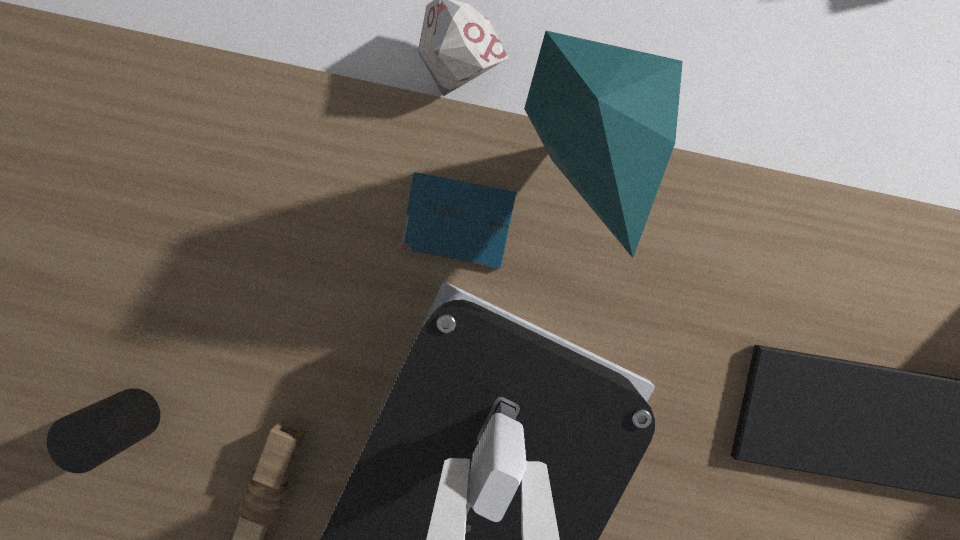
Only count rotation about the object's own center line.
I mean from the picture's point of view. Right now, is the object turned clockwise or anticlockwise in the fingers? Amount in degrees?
clockwise, 24.4°
